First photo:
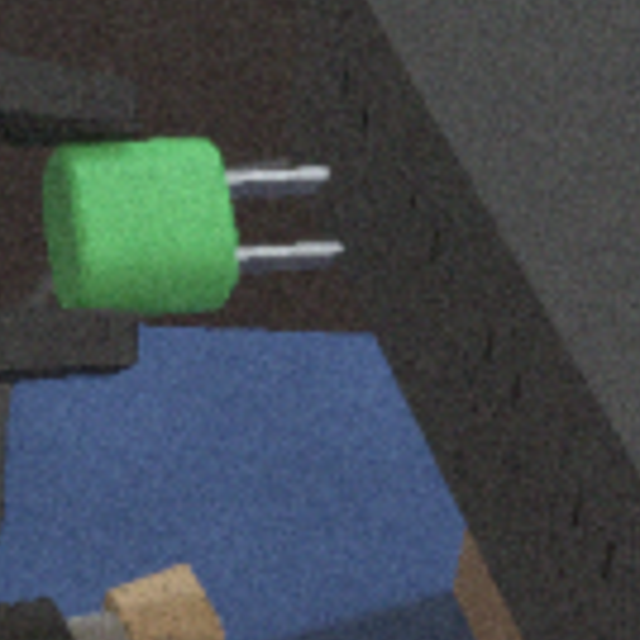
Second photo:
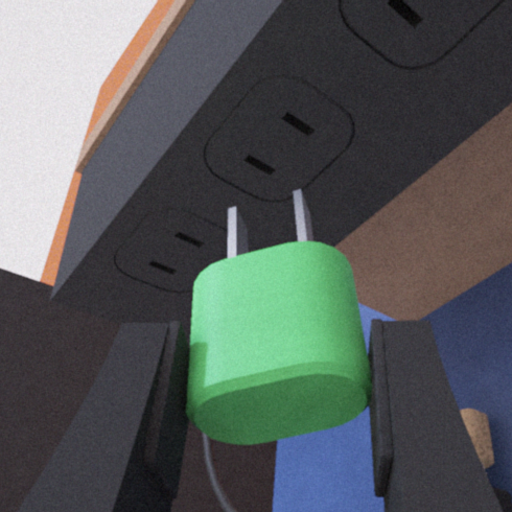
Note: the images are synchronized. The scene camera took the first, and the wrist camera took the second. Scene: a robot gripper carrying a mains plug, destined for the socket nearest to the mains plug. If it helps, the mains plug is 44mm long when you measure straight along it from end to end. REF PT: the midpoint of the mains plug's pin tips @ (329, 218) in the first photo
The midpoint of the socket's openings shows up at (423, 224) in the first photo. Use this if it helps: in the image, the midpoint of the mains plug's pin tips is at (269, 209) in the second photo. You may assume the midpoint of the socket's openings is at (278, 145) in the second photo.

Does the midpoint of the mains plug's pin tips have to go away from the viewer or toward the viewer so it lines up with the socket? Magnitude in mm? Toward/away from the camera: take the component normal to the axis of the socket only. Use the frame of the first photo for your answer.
Toward, 4.2 mm
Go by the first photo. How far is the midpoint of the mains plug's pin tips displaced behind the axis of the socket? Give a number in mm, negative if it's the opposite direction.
4.2
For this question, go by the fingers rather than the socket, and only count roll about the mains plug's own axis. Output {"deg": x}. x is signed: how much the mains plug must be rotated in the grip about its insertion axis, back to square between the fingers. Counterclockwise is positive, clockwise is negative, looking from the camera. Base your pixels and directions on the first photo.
{"deg": -14.0}
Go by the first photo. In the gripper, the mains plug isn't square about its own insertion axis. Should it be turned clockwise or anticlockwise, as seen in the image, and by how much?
clockwise, 14.0°
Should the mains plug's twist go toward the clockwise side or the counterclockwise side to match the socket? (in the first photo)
counterclockwise
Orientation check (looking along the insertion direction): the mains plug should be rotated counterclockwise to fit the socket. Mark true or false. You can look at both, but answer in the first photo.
True
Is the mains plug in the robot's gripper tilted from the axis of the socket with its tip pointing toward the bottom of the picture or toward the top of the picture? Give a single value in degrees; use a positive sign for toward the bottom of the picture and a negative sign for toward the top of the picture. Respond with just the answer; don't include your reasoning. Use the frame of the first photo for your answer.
-0.6
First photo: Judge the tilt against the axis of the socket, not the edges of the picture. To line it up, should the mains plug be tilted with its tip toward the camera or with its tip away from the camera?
Tilt it 4.5° with its tip toward the camera.
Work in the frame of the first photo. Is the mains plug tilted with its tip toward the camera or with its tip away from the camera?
It's tilted 4.5° with its tip away from the camera.
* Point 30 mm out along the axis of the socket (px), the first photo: (236, 233)
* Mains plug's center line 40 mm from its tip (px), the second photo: (279, 389)
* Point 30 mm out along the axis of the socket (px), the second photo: (283, 260)
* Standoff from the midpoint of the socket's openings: 13.9 mm
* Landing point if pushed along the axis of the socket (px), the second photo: (268, 161)
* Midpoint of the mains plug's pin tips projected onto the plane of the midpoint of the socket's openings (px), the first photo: (415, 214)
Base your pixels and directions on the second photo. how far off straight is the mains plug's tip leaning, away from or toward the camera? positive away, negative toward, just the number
+4.4°
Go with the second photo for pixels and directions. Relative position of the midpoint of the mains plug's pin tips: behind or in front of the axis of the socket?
Behind
